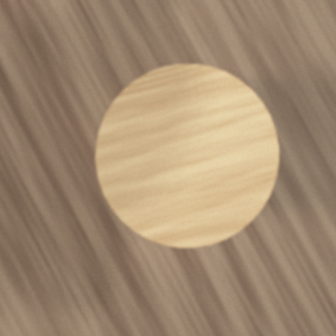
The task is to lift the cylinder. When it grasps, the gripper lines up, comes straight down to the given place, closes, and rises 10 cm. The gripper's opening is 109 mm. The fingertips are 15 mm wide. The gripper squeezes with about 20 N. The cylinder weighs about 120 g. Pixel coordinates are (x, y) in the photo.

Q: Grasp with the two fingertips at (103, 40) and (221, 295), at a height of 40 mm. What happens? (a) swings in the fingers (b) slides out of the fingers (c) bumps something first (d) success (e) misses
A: d
